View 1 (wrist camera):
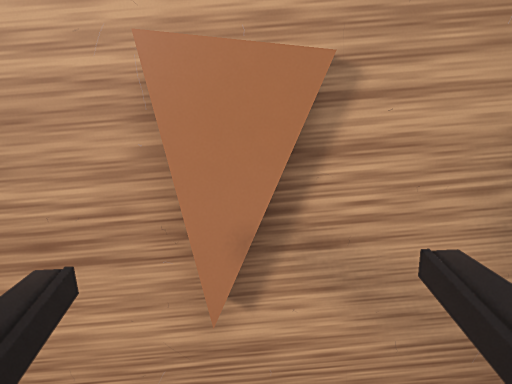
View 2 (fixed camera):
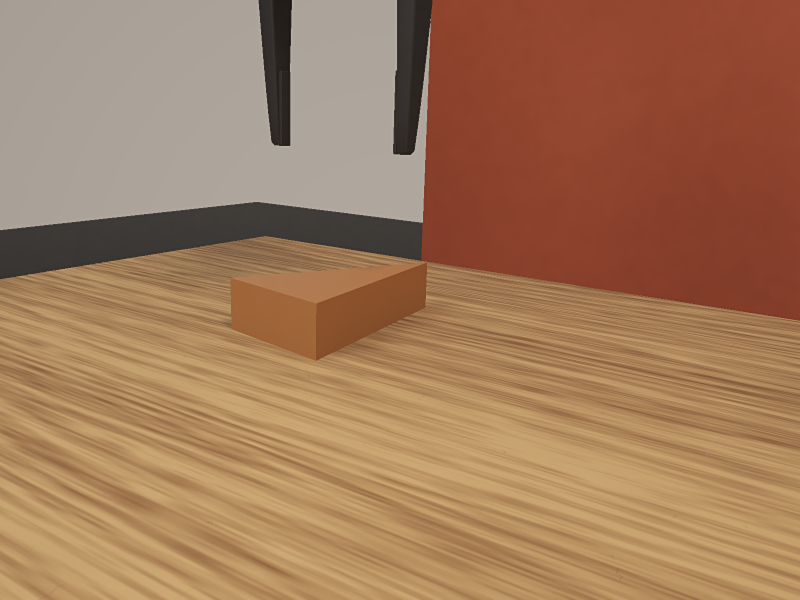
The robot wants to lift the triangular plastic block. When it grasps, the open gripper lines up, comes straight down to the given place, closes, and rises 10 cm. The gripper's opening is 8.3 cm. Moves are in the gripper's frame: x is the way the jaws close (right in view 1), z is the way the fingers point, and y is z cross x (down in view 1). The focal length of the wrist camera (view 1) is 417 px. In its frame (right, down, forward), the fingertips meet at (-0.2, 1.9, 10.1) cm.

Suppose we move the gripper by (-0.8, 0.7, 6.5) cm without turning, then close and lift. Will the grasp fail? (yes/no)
yes

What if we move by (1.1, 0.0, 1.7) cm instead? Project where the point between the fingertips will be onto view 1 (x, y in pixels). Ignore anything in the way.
(288, 238)

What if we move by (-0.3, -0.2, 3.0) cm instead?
(237, 217)

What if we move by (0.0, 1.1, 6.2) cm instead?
(247, 218)

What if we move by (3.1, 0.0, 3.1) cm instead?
(345, 217)

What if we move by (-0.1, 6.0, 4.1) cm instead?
(249, 358)

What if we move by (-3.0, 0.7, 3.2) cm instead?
(155, 247)

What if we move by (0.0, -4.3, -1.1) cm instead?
(241, 93)
